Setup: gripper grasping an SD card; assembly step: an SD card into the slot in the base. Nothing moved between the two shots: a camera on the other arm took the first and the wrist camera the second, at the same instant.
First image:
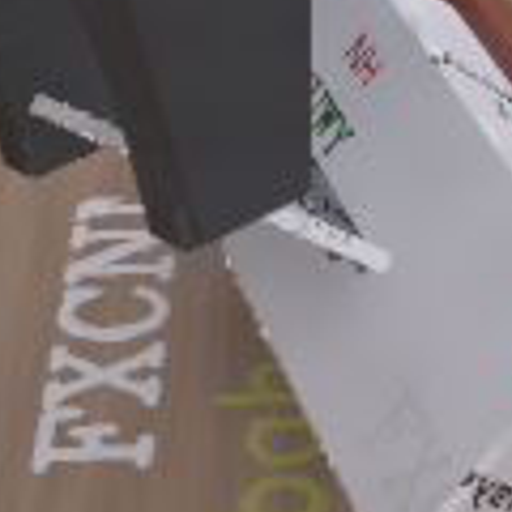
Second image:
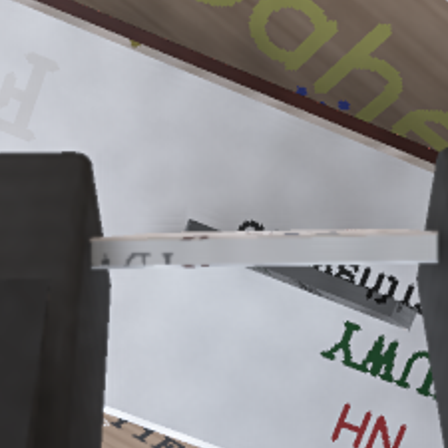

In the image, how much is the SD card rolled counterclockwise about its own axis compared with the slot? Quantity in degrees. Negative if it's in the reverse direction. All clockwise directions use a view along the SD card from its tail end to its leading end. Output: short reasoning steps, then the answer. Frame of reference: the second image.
Across its leading end, its midline runs from (274, 230) to (275, 252)
Matched to the slot, that would run from (278, 231) to (271, 251)
So it's rolled about 22° counterclockwise
=> +22

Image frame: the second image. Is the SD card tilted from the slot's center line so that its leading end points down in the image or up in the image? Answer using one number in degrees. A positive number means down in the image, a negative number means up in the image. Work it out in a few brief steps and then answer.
Leading end at (275, 241)
30 mm back along its center line: (264, 250)
If it were straight, that would be at (292, 259)
The difference has a component of 9.8 px up in the image
At about 14.3 px/mm, that's 9.8 / 14.3 = 0.7 mm
Its tail end leans asin(0.7 / 30) = 1° that way, so its leading end points down in the image
=> +1

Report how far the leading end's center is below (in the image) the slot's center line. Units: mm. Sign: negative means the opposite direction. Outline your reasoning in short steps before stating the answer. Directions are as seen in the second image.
Leading end at (275, 241), slot at (300, 275)
Gap along the axis ≈ 0.9 mm
Pushed straight in, it lands at (274, 241)
Its miss has a component of 34.6 px up in the image
Scale that way ≈ 10.23 px/mm
Offset = 34.6 / 10.23 = 3.4 mm
=> -3.4
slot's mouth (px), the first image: (330, 203)
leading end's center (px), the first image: (321, 234)
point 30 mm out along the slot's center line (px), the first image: (113, 91)
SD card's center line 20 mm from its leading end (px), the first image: (183, 169)
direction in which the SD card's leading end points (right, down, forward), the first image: [0.61, 0.43, 0.67]
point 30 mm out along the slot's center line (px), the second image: (327, 306)
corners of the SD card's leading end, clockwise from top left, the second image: (151, 232), (398, 228), (398, 250), (152, 254)
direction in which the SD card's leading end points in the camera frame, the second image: [0.00, -0.16, 0.99]
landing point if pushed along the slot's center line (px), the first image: (328, 238)
